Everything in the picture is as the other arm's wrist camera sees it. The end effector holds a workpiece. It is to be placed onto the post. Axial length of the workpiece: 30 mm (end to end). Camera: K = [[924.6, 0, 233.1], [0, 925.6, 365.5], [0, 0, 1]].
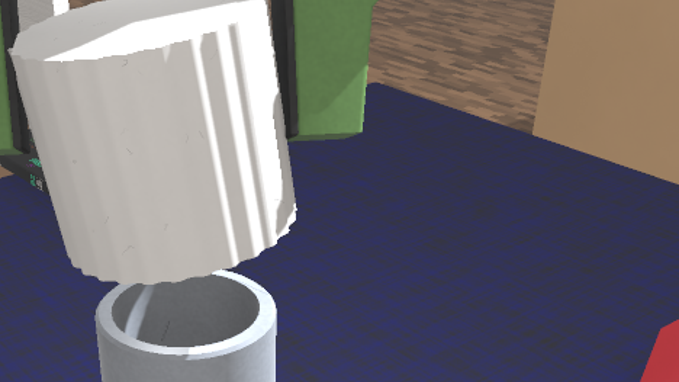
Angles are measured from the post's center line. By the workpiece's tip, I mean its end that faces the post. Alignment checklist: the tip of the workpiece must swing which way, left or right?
left

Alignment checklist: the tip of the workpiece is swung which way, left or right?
right

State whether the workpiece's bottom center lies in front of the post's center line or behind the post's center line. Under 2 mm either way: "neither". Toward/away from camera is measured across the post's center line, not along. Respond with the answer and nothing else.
neither

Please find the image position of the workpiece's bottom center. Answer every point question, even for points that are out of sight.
[181, 227]

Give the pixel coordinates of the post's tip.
[185, 307]

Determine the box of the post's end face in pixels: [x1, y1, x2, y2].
[99, 266, 272, 354]

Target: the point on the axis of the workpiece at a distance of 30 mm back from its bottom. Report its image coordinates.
[136, 20]

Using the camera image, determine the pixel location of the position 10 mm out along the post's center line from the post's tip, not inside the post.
[183, 249]

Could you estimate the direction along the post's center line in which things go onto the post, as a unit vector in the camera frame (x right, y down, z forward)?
[0.01, 0.83, 0.56]

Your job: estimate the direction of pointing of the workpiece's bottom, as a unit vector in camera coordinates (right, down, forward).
[0.16, 0.82, 0.54]

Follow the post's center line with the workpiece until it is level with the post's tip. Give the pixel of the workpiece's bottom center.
[185, 305]
